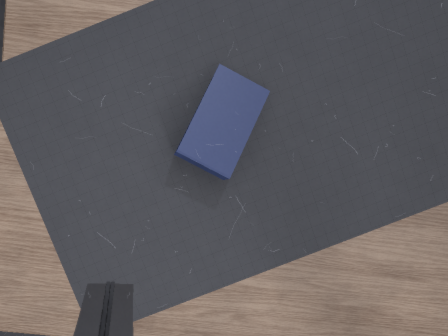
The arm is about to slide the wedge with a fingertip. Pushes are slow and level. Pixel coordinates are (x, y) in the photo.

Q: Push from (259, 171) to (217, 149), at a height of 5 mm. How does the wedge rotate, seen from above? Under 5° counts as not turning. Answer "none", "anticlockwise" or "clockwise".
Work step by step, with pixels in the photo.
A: In the photo, it goes mostly left.
The center of mass is at (217, 133).
The push's line passes below the center of mass.
Pushing left, below the center of mass, turns it clockwise.
Answer: clockwise
